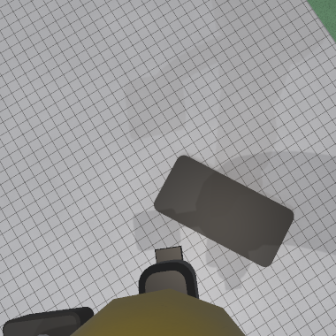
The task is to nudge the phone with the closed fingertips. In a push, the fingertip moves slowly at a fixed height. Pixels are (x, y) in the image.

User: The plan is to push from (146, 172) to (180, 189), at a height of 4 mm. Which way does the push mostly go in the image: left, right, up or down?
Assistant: right

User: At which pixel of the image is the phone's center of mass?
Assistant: (223, 210)

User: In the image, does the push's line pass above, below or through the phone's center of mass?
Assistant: Through it

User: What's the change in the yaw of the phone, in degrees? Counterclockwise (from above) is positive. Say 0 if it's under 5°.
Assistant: 0
